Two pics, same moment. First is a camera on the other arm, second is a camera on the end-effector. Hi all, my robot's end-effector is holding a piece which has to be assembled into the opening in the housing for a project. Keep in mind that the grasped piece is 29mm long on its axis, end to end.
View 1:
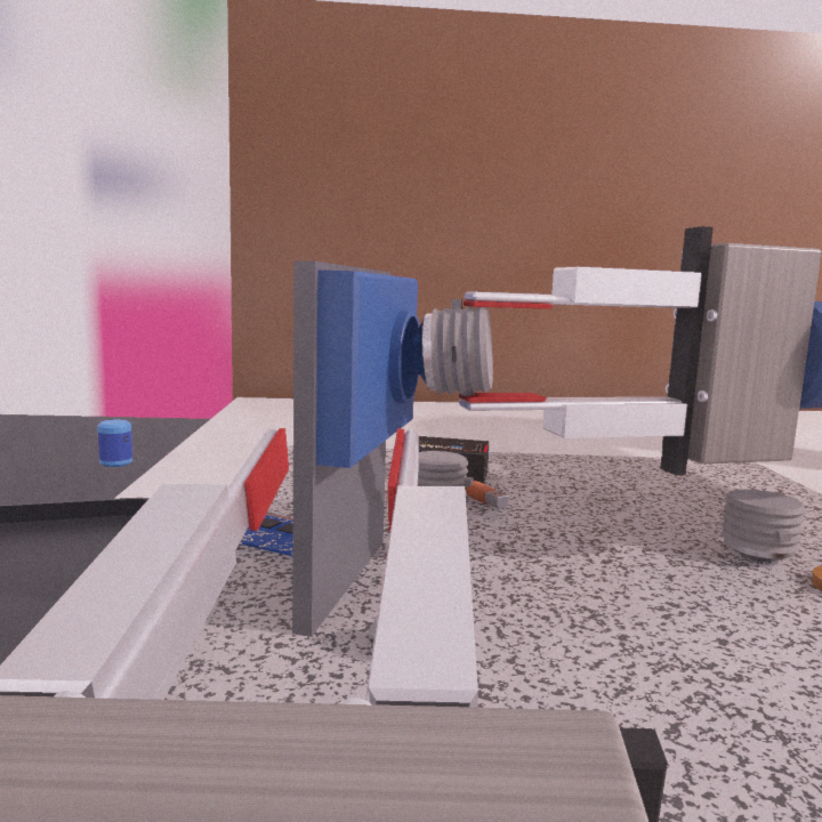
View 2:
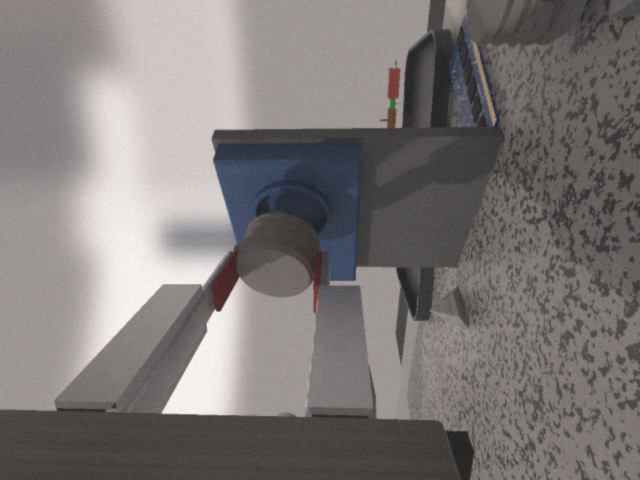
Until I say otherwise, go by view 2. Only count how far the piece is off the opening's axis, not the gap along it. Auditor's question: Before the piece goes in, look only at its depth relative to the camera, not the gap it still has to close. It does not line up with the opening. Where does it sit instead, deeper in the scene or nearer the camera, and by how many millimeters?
Deeper in the scene, 5 mm
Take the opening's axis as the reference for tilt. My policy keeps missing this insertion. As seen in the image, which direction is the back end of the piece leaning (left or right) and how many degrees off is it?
Left, 6.5 degrees
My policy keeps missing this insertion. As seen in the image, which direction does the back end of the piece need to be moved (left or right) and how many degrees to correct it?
Right, 6.5 degrees
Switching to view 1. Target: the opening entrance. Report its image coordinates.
(411, 357)
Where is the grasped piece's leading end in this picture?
(417, 353)
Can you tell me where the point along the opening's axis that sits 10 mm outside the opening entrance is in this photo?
(435, 359)
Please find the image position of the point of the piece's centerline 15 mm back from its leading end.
(453, 350)
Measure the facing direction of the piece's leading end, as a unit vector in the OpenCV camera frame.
[-0.98, 0.04, 0.19]
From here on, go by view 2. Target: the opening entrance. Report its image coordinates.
(291, 217)
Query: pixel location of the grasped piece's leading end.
(286, 227)
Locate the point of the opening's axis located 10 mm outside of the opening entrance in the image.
(289, 232)
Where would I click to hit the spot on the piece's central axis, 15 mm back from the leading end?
(280, 250)
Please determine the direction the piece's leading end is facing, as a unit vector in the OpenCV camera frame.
[0.14, -0.71, 0.69]
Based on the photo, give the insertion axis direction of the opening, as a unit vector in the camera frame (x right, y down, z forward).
[0.03, -0.75, 0.66]
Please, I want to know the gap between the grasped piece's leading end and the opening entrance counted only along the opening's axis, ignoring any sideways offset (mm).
3
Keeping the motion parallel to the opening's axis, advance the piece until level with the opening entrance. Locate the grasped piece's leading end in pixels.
(287, 223)
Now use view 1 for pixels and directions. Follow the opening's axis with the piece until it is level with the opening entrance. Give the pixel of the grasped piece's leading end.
(409, 352)
